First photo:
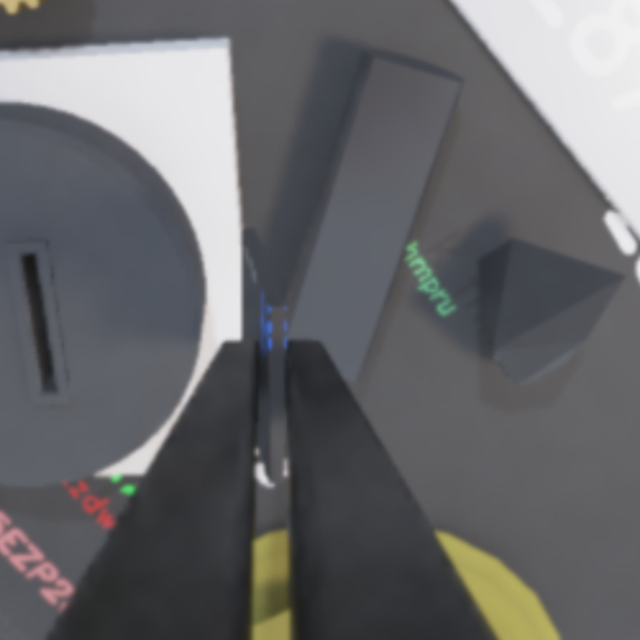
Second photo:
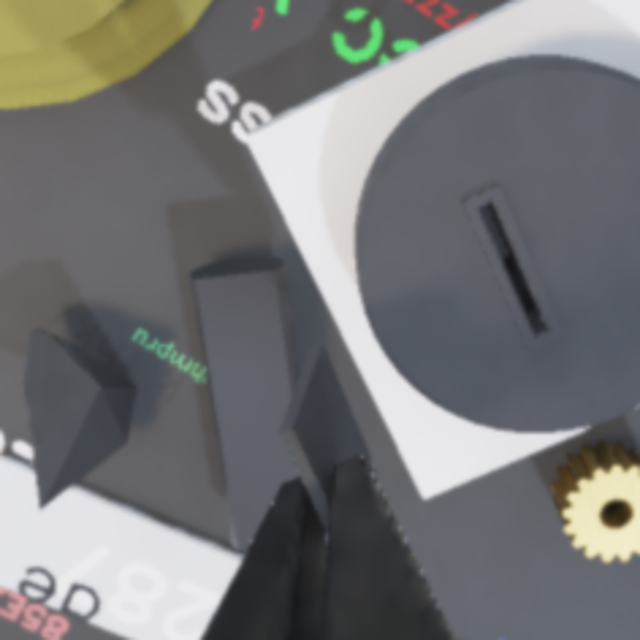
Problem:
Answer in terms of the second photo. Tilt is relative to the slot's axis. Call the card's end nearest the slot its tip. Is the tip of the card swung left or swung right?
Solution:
It's swung right.

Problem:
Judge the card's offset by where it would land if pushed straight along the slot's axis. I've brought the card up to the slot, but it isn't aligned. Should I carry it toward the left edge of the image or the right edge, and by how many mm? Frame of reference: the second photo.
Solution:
The right edge, 33.0 mm

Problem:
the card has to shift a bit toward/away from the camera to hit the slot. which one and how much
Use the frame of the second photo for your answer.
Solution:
toward, 11.5 mm

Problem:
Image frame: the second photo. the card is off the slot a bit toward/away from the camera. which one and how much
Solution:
away, 11.5 mm

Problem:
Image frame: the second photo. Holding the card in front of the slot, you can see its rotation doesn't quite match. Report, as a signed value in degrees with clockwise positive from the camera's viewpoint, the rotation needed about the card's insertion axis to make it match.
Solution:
-3.6 degrees

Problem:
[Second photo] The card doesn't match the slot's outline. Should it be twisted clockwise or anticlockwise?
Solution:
anticlockwise

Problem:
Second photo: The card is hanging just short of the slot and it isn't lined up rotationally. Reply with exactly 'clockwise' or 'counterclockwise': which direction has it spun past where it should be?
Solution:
clockwise
